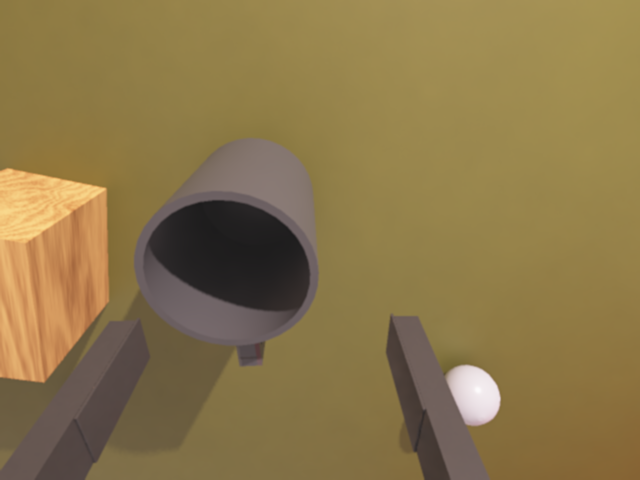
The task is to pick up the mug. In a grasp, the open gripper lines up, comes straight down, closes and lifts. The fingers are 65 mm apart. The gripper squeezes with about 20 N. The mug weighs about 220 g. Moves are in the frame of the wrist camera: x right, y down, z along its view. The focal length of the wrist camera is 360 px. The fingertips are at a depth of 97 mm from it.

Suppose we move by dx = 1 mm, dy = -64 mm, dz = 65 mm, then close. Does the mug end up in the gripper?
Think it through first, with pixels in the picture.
Open fingertips: [217, 154] and [362, 155]
Their height above the table: 61 mm
Way in: a finger hits the mug at [199, 193].
Answer: No
